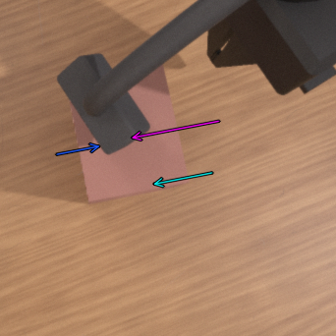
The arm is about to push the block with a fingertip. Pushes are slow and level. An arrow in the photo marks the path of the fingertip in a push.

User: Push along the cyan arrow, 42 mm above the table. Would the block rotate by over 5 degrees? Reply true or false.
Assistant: true
